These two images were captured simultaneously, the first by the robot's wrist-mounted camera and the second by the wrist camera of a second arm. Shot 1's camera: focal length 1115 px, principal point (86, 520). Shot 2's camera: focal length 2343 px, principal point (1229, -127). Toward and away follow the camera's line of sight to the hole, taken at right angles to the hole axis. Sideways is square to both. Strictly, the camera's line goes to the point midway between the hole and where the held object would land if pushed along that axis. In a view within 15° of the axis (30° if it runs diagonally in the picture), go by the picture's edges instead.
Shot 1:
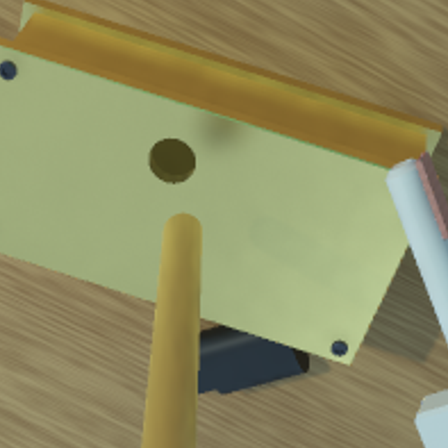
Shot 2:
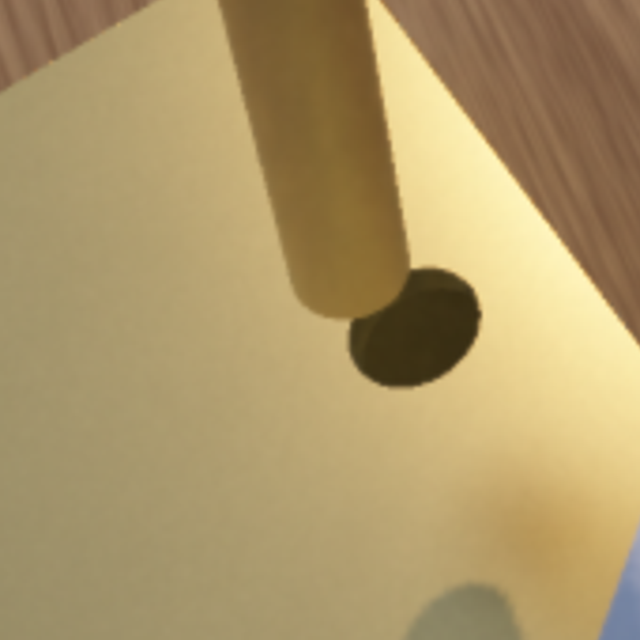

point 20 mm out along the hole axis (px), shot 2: (352, 233)
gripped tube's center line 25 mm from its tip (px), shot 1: (180, 273)
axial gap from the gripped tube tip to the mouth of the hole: 29.3 mm
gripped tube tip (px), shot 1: (182, 232)
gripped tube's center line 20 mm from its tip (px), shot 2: (326, 153)

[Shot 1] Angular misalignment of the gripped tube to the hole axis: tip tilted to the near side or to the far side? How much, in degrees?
10° to the far side

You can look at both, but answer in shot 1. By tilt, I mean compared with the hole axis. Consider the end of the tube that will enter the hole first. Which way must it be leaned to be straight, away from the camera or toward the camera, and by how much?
Toward the camera, 10°
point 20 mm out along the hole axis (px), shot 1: (157, 197)

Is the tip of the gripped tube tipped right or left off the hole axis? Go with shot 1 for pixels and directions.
left
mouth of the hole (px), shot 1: (172, 161)
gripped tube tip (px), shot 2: (350, 267)
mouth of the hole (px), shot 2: (414, 326)
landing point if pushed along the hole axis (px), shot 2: (443, 404)
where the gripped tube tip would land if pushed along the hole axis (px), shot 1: (202, 177)
